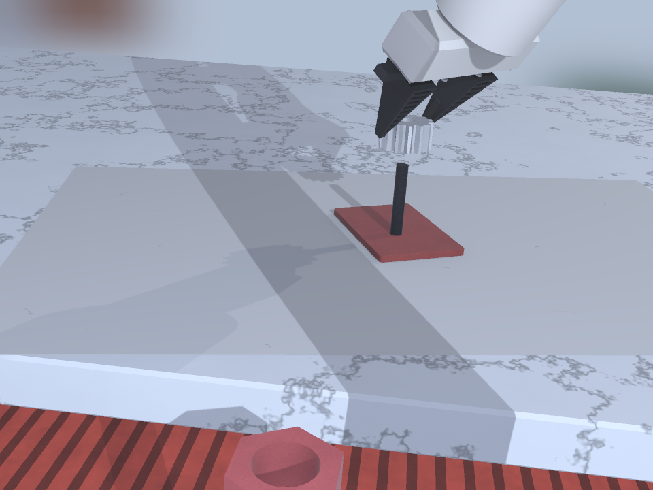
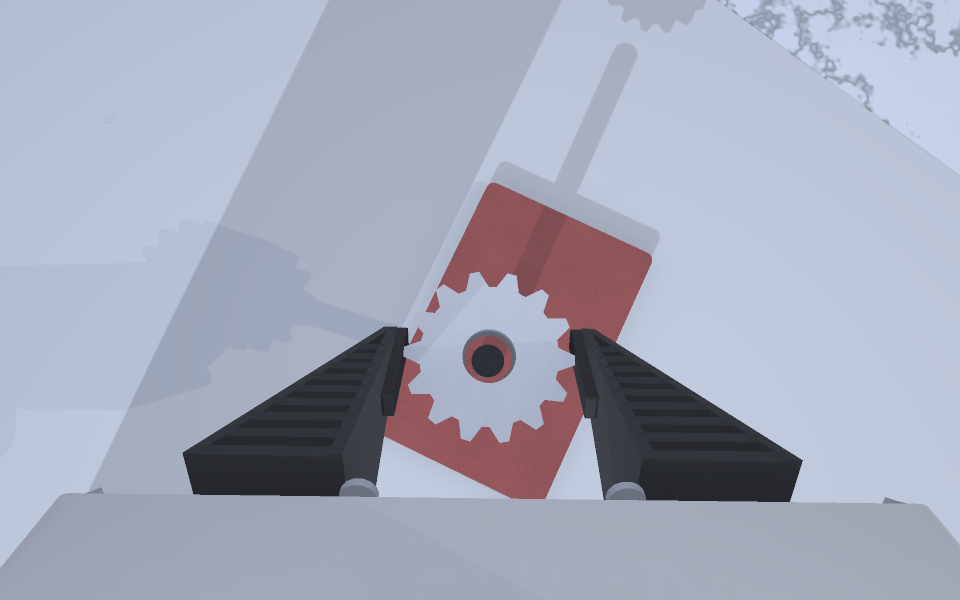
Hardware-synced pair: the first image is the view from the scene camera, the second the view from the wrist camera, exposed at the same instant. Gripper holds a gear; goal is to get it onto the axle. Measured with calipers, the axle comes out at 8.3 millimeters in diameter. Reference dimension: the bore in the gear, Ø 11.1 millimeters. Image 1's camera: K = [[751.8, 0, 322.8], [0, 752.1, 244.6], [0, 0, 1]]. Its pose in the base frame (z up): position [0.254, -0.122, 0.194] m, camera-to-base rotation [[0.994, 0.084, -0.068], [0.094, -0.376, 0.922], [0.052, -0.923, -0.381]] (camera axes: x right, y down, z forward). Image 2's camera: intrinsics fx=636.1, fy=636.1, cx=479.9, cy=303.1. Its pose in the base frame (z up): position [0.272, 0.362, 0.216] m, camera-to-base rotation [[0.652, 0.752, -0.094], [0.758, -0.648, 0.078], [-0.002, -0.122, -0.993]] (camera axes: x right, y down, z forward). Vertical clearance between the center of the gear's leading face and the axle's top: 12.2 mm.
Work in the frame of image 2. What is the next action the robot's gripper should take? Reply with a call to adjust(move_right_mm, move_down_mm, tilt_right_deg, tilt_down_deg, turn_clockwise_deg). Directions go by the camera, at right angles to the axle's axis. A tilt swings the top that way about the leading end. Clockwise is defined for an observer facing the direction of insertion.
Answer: adjust(0.0, 0.0, 0, 0, 0)
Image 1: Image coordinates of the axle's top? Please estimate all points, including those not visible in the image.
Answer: (402, 164)
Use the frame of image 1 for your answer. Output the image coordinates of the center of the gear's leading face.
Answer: (404, 147)
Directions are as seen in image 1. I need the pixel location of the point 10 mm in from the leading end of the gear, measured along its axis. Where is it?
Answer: (405, 132)
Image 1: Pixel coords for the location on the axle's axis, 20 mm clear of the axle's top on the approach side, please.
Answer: (405, 135)
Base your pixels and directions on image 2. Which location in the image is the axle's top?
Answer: (487, 360)
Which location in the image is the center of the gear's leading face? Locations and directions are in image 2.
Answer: (488, 359)
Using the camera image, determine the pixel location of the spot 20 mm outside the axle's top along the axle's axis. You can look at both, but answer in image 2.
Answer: (488, 357)
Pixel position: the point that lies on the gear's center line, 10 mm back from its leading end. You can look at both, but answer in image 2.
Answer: (488, 357)
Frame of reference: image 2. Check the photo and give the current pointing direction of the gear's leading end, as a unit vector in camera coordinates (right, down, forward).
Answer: [0.00, 0.12, 0.99]
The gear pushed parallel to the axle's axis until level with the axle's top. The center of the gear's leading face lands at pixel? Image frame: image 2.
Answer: (487, 360)
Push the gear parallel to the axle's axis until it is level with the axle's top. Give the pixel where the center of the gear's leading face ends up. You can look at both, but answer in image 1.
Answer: (402, 164)
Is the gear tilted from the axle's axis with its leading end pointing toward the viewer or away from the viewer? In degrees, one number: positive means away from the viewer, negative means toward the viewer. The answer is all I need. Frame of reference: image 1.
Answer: 0
